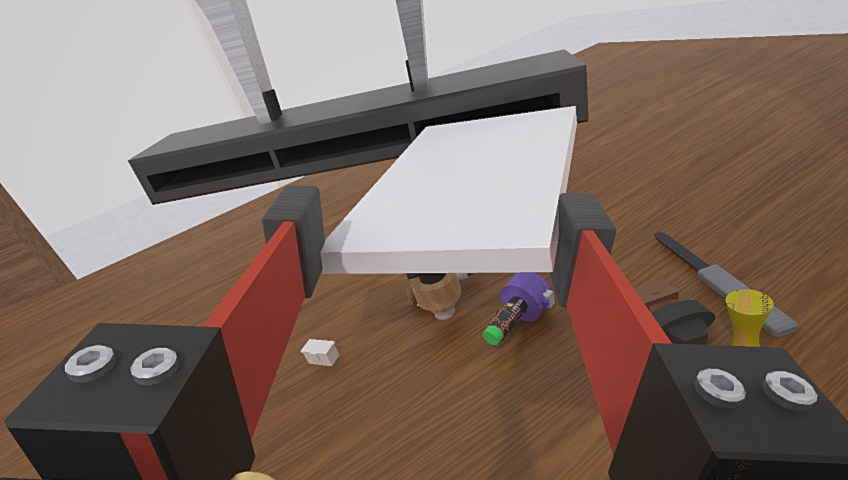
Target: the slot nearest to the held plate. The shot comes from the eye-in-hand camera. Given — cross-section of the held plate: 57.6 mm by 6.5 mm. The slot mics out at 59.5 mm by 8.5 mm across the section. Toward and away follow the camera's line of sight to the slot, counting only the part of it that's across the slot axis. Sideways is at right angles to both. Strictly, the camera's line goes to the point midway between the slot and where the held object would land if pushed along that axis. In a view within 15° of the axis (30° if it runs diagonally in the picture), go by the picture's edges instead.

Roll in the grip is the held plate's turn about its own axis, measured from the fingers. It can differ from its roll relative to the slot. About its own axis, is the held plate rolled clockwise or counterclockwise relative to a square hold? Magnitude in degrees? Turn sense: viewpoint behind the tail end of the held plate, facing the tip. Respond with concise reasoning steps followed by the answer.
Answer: Across its tip, its midline runs from (428, 134) to (576, 114)
Square in the fingers, that would run from (426, 116) to (575, 134)
So it's rolled about 15° counterclockwise
Answer: Counterclockwise, 15°
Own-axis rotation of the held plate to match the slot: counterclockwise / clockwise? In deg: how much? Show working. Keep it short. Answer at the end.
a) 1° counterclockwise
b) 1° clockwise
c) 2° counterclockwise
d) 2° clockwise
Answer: Across its tip, its midline runs from (428, 134) to (576, 114)
Matched to the slot, that would run from (428, 132) to (576, 116)
So it's rolled about 2° counterclockwise
Answer: d
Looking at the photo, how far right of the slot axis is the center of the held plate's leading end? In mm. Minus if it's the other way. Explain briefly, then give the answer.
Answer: Tip at (497, 125), slot at (486, 117)
Gap along the axis ≈ 12.8 mm
Pushed straight in, it lands at (494, 116)
Its miss has a component of 8.5 px right
Scale that way ≈ 2.5 px/mm
Offset = 8.5 / 2.5 = 3.4 mm
Answer: 3.4
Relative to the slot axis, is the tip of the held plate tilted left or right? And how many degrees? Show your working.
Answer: Tip at (497, 125)
50 mm back along its center line: (466, 182)
If it were straight, that would be at (514, 175)
The difference has a component of 47.9 px left
At about 3.43 px/mm, that's 47.9 / 3.43 = 14.0 mm
Its tail end leans asin(14.0 / 50) = 16° that way, so its tip points right
Answer: Right, 16°
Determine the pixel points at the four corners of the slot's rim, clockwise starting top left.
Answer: (413, 121), (559, 92), (561, 113), (417, 141)
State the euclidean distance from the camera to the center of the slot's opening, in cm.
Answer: 19.9 cm
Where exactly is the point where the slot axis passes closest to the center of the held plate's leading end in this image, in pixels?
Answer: (488, 126)
